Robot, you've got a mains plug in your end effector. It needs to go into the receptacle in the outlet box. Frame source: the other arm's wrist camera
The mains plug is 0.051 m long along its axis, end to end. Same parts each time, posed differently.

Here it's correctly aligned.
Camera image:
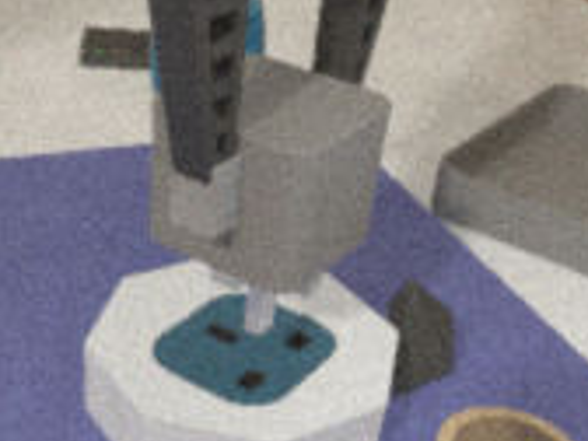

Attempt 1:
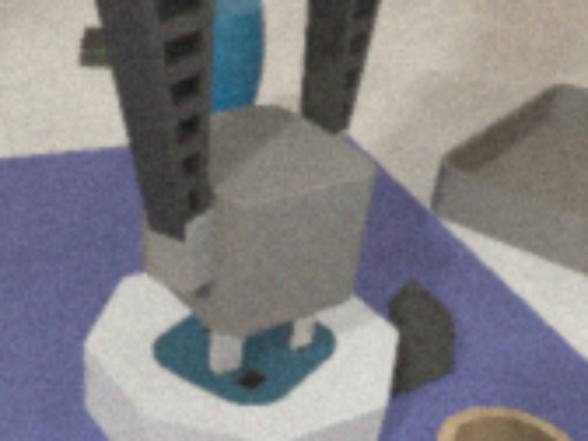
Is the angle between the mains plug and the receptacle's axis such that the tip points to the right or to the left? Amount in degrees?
0.3° right

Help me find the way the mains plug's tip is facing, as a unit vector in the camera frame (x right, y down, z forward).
[-0.05, 0.77, 0.64]

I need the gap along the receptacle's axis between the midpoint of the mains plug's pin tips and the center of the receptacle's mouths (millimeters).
5.0

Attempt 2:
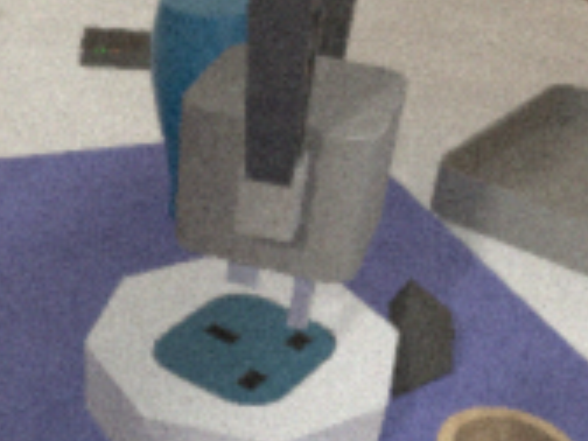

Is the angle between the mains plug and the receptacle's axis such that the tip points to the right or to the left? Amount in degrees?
0.0°

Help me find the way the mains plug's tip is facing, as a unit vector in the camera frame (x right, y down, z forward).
[-0.05, 0.76, 0.65]

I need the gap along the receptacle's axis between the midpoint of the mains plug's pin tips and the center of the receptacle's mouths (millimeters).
19.9

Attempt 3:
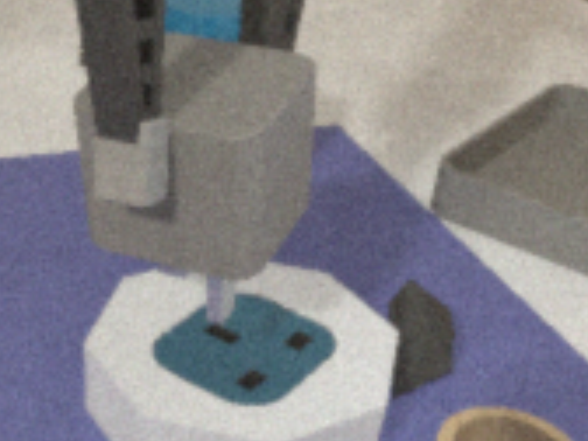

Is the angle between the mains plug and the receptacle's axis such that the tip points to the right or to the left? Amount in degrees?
4.9° right

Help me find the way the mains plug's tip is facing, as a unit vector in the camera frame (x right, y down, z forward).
[0.04, 0.72, 0.69]

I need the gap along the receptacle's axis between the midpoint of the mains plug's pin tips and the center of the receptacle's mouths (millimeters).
21.7
